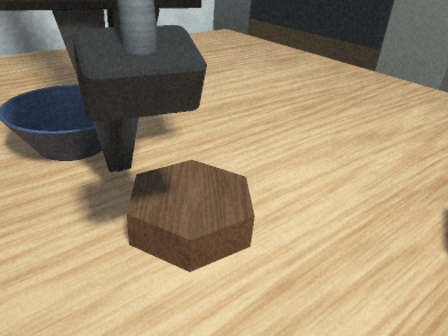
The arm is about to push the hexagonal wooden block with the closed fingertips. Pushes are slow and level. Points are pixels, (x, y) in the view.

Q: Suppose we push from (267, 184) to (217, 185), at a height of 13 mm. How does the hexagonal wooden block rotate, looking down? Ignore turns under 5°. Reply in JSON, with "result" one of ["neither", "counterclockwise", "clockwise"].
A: {"result": "counterclockwise"}
